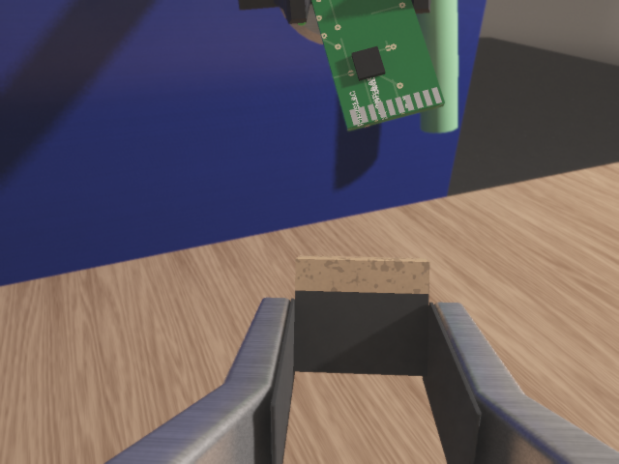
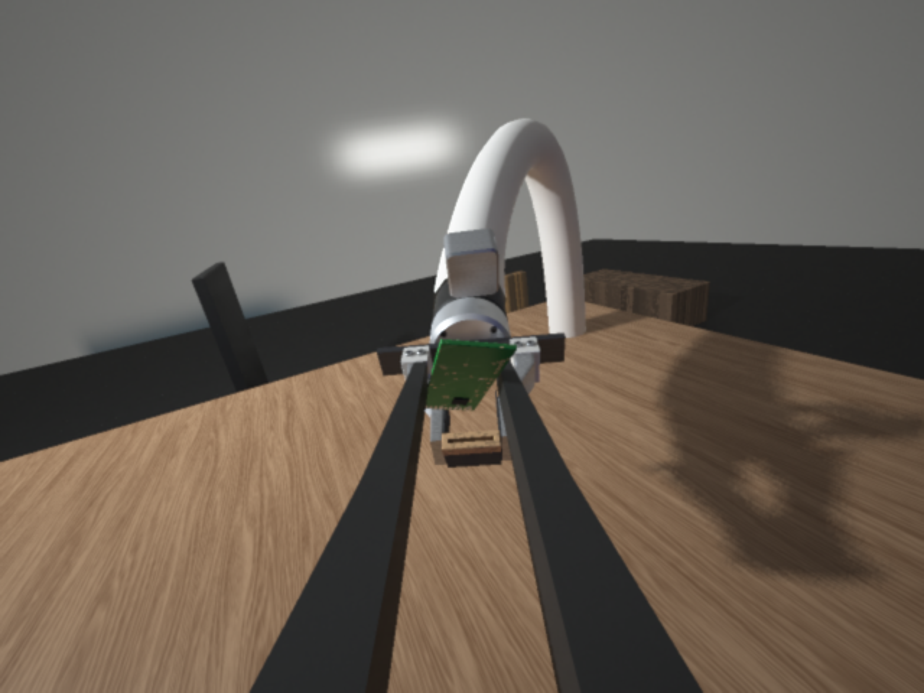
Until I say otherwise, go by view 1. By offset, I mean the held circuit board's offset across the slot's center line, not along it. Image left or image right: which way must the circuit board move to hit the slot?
Image left

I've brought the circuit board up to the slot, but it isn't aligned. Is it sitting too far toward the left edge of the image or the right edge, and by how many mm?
The right edge, 6.8 mm

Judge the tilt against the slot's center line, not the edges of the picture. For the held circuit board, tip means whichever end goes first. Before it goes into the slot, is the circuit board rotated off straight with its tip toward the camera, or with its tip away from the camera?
It's rotated with its tip toward the camera.

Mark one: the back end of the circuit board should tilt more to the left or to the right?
right

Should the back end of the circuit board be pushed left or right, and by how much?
Right, 16°
